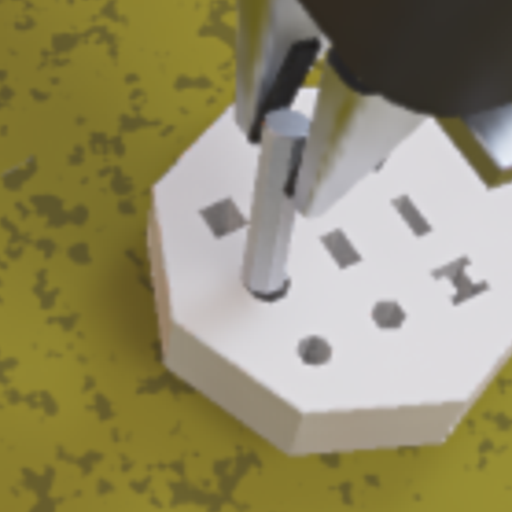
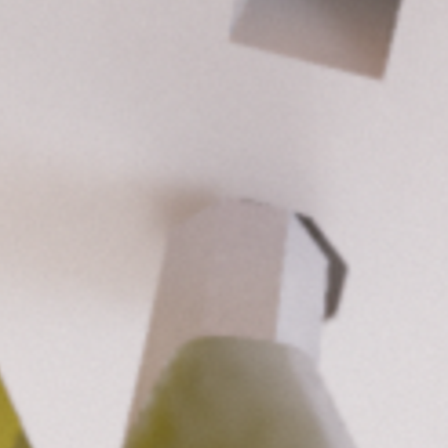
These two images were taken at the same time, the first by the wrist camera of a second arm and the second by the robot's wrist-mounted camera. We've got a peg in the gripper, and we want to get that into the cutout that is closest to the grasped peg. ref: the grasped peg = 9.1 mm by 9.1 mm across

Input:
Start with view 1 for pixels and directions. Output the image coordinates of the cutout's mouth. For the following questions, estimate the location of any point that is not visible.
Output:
(267, 282)
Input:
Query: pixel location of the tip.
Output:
(262, 278)
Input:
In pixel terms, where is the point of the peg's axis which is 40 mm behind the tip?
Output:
(287, 130)
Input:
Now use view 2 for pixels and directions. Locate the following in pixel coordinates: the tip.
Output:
(242, 272)
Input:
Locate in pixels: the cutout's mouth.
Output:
(264, 272)
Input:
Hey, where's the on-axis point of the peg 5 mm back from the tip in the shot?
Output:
(236, 314)
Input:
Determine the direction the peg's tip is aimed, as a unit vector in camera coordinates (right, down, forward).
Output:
[0.11, -0.63, 0.77]
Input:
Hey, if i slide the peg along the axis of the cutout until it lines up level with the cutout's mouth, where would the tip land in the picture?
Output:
(248, 257)
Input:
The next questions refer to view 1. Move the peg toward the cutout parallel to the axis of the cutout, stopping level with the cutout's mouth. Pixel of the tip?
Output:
(261, 281)
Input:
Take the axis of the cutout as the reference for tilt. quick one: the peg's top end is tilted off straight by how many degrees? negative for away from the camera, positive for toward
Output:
-16°
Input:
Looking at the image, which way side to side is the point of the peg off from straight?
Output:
Right
